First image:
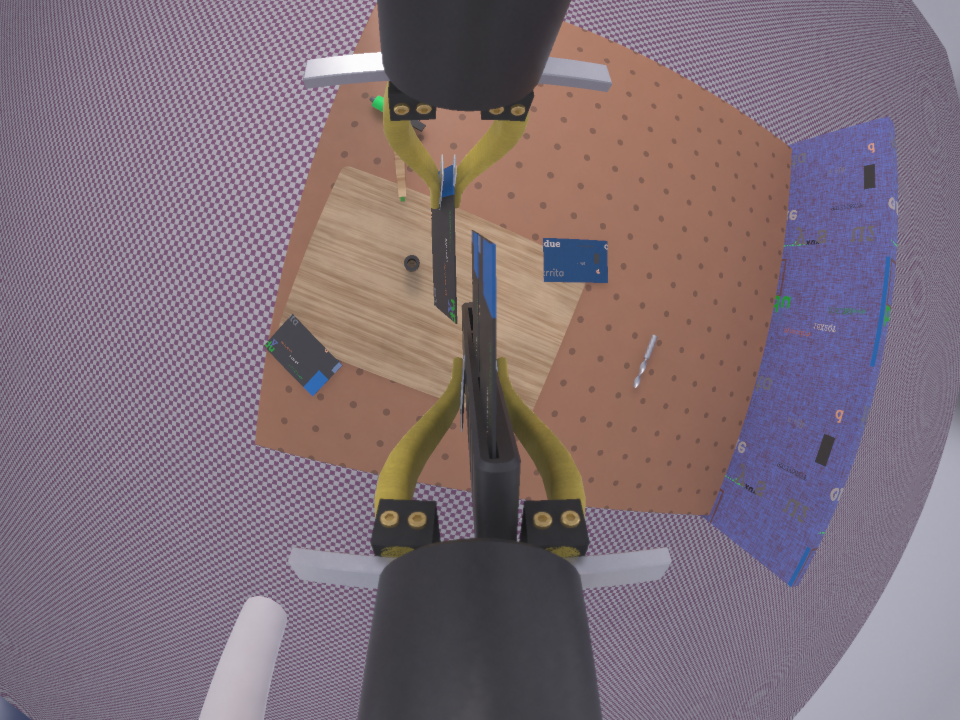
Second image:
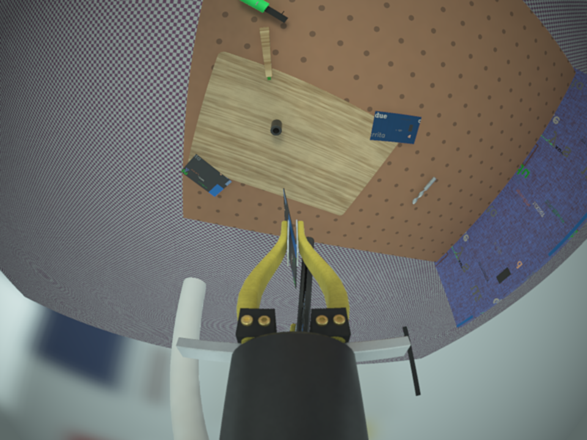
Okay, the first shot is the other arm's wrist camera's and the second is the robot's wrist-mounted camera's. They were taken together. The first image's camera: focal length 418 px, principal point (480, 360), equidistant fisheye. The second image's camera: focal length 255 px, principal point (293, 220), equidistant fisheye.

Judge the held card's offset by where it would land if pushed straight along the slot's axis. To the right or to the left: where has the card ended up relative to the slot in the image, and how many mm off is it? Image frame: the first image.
To the left, 15.8 mm
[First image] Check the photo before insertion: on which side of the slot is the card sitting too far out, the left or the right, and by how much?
The left, 15.8 mm
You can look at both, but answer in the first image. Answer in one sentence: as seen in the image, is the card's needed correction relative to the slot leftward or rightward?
Its needed correction is rightward.
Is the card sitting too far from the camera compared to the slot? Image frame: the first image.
Yes
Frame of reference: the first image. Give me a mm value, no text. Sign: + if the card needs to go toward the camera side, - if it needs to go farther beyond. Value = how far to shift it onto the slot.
11.1
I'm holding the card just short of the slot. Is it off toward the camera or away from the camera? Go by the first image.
It's off away from the camera.
